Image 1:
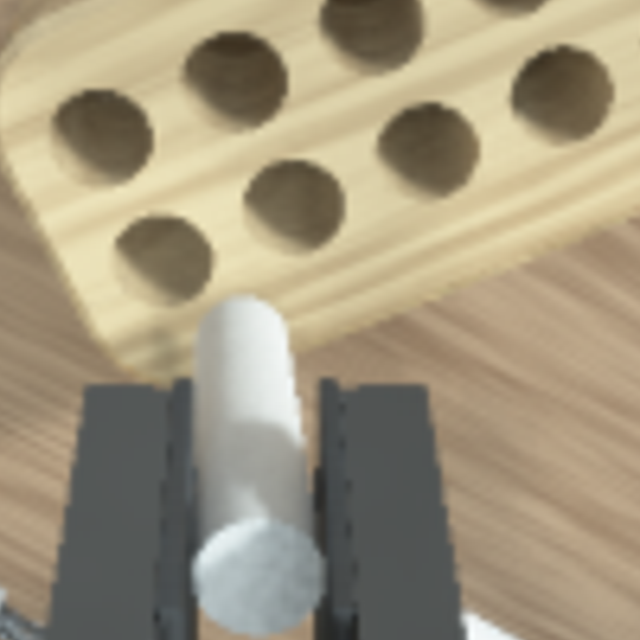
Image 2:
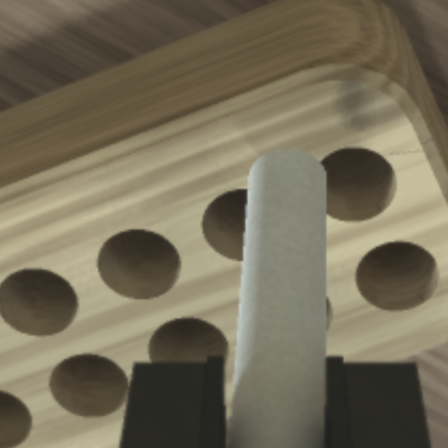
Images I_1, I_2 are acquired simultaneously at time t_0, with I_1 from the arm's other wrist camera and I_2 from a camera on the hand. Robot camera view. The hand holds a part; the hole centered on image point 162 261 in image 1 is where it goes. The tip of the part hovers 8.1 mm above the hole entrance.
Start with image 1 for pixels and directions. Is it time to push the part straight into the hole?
No. Swing the part's back end 10° further from the camera, pivoting on its tip. Move the part 8.9 mm to the left and 5.1 mm nearer to the camera. Then guide it straight in.
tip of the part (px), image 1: (241, 340)
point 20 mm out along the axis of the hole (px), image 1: (153, 346)
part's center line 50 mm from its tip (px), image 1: (256, 536)
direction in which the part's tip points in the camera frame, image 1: [-0.03, -0.14, 0.99]
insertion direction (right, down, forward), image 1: [-0.01, -0.31, 0.95]
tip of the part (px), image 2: (287, 178)
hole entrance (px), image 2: (353, 185)
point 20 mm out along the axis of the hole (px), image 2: (360, 269)
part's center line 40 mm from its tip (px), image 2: (278, 433)
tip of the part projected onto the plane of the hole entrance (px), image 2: (287, 147)
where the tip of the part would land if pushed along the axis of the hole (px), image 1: (241, 306)
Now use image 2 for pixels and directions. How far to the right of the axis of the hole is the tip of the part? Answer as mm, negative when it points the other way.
-8.3
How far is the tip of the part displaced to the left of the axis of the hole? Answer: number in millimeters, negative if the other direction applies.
8.3
